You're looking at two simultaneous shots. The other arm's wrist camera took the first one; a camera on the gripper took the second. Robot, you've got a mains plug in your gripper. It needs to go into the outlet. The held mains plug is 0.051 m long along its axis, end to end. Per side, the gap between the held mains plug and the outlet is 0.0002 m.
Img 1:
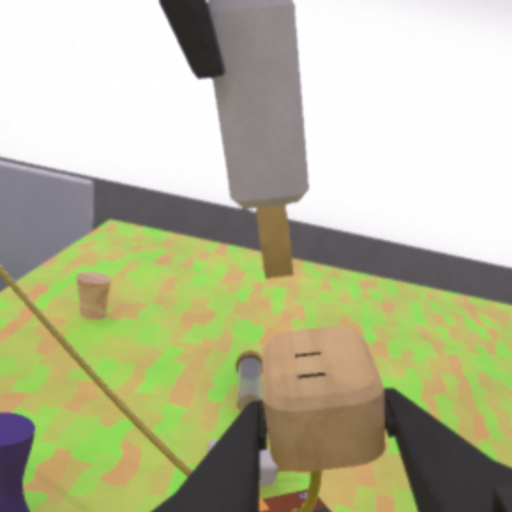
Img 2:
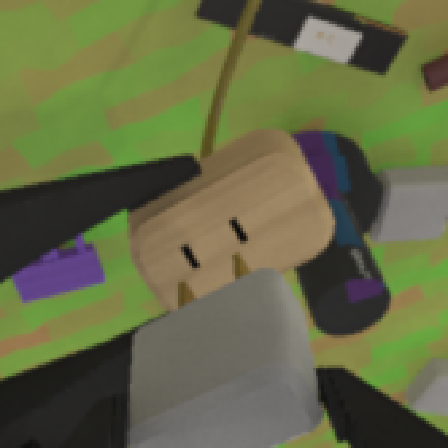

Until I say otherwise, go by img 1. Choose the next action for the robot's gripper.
Tilt the mains plug's tail end 5.4 degrees away from the camera, pivoting on its tip. Shift the mains plug 5.1 mm right. Then slide it straight in.
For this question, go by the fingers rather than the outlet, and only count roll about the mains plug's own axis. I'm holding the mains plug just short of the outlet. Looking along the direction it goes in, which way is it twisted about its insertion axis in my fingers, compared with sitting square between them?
Counterclockwise
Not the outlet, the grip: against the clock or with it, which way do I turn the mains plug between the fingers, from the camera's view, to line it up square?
with
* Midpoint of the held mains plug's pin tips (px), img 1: (277, 266)
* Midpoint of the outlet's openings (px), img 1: (309, 364)
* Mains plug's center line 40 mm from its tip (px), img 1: (253, 63)
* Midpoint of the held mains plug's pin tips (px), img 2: (215, 278)
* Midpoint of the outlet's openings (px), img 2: (214, 244)
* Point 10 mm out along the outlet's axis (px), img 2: (219, 263)
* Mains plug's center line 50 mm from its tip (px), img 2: (224, 432)
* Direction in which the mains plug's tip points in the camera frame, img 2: [-0.01, -0.63, 0.78]
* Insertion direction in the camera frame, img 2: [-0.10, -0.59, 0.80]
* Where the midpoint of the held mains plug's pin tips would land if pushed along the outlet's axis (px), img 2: (203, 227)
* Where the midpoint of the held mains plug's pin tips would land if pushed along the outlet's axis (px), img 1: (289, 367)
